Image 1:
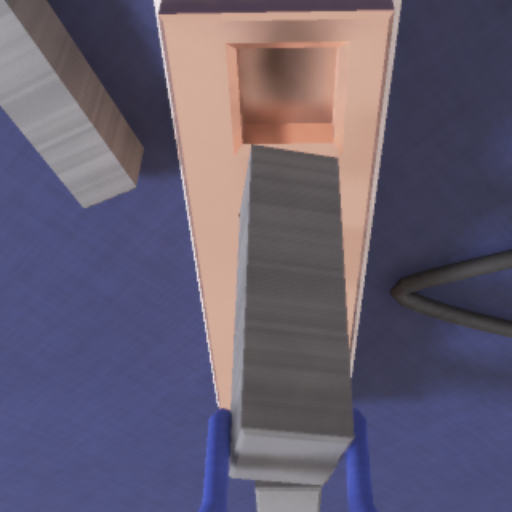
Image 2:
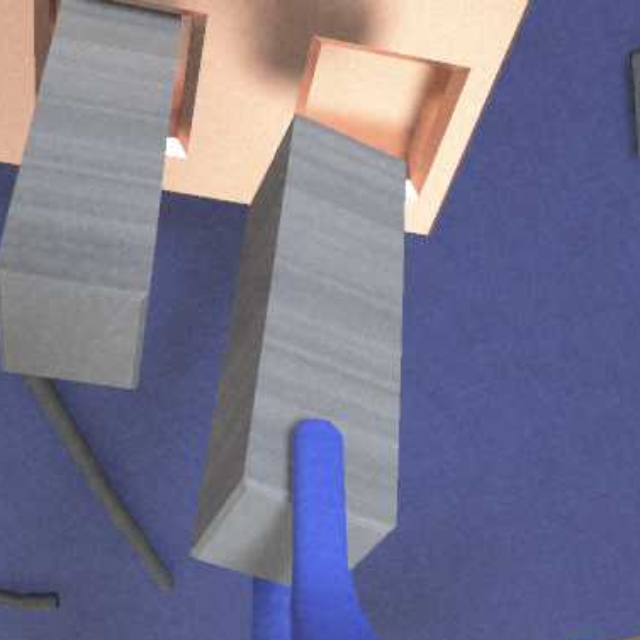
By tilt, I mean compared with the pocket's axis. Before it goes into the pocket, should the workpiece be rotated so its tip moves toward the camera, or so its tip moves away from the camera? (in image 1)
It should be rotated so its tip moves away from the camera.
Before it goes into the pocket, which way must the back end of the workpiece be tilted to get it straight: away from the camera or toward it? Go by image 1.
The back end must be tilted 5° toward the camera.
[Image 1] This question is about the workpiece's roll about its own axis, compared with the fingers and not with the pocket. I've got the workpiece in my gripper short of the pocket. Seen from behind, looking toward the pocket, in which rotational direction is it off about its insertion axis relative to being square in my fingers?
Clockwise
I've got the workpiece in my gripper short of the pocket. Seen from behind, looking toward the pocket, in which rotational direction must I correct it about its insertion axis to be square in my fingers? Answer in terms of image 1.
Counter-clockwise
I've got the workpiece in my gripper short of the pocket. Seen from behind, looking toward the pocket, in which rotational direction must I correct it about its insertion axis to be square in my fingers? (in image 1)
Counter-clockwise
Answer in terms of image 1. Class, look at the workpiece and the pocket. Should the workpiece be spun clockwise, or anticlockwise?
anticlockwise
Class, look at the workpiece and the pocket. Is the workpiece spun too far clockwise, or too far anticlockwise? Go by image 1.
clockwise
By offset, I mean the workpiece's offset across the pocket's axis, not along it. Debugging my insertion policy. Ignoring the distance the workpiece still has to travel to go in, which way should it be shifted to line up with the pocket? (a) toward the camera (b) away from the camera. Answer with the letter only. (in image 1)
a
